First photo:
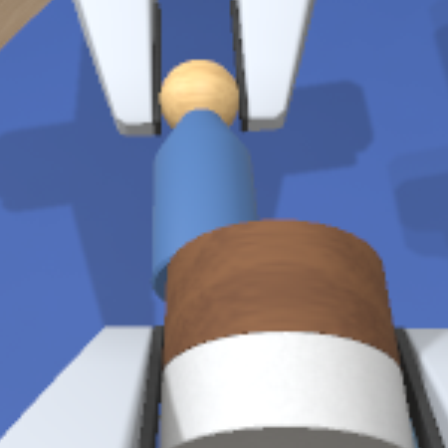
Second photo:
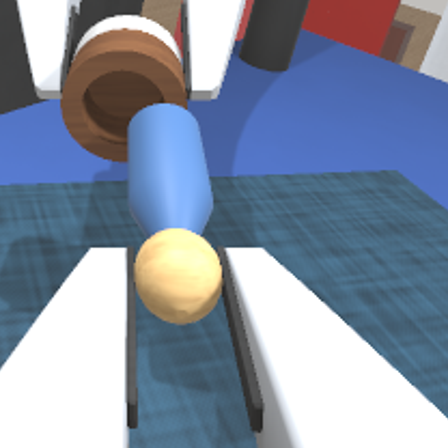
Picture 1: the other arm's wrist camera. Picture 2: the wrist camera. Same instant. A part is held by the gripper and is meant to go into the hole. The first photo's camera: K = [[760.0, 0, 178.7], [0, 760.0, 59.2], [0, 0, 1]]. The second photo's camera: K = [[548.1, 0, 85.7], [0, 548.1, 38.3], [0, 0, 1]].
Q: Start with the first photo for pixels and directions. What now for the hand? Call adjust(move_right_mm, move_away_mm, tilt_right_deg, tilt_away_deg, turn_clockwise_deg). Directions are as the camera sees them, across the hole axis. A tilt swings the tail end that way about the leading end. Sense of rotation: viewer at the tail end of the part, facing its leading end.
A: adjust(9.2, -4.8, 3, -6, 0)
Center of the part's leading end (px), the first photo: (208, 284)
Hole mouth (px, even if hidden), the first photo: (273, 277)
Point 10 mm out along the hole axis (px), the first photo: (270, 214)
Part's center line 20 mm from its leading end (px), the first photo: (203, 178)
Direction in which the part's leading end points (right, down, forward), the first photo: [0.01, 0.64, -0.77]
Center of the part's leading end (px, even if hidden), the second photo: (163, 131)
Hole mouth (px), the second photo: (123, 108)
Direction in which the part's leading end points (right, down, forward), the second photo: [0.06, -0.47, 0.88]
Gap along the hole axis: 1.6 mm
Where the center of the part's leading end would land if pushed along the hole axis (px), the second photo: (163, 128)
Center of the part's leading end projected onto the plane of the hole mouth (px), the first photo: (208, 294)
